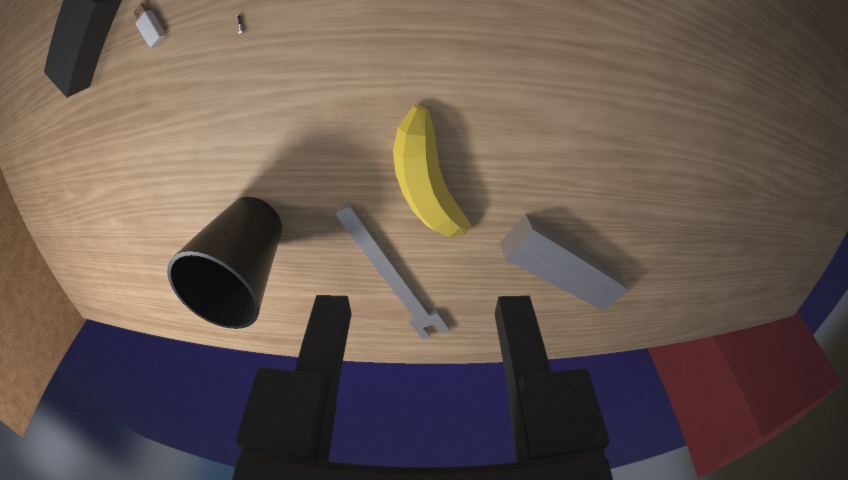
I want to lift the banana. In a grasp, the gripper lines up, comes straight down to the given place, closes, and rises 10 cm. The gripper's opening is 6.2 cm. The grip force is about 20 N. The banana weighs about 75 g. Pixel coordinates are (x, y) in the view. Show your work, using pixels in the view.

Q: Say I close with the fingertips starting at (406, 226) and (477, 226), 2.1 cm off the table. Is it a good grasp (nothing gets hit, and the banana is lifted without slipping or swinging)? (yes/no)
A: Way in: clear.
The fingers overlap it by 0.9 cm from their tips.
They meet a corner or a slope.
That's too steep for friction to hold.
Answer: no
